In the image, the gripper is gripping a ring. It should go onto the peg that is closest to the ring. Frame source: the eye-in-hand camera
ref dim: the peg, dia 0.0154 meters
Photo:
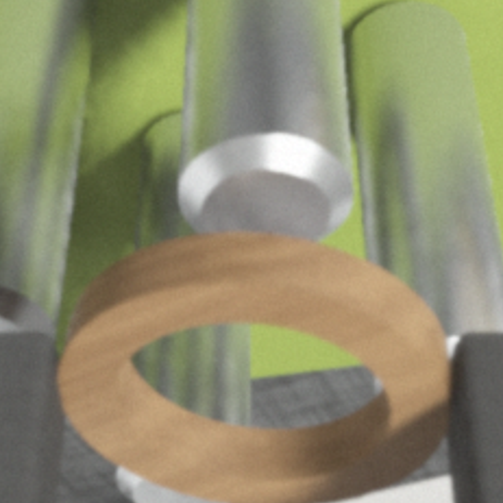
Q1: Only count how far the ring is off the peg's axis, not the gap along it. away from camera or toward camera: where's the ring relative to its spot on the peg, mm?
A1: toward camera, 1.2 mm

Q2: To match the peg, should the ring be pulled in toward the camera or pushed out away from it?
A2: Pushed out

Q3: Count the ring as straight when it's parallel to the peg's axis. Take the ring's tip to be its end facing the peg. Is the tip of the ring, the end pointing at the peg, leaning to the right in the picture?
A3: Yes

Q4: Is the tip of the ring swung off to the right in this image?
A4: Yes.

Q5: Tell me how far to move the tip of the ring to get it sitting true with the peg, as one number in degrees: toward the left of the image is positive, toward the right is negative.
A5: 5°

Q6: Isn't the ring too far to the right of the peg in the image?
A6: No
